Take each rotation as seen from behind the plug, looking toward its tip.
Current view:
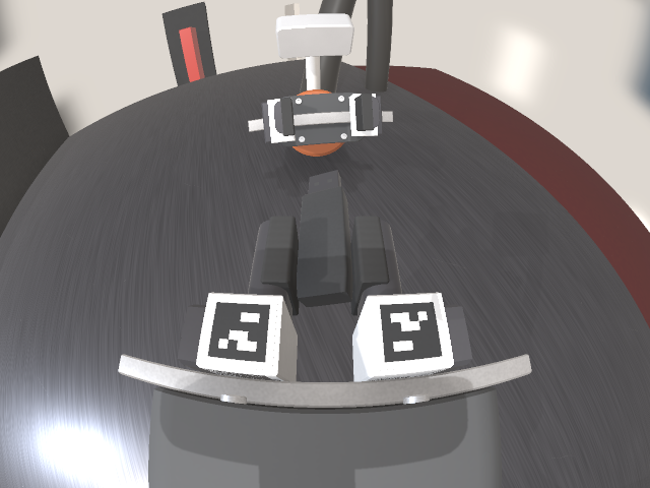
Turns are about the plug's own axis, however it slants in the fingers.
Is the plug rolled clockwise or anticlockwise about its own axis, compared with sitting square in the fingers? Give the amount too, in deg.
anticlockwise, 19°
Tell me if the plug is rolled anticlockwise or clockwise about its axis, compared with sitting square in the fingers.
anticlockwise
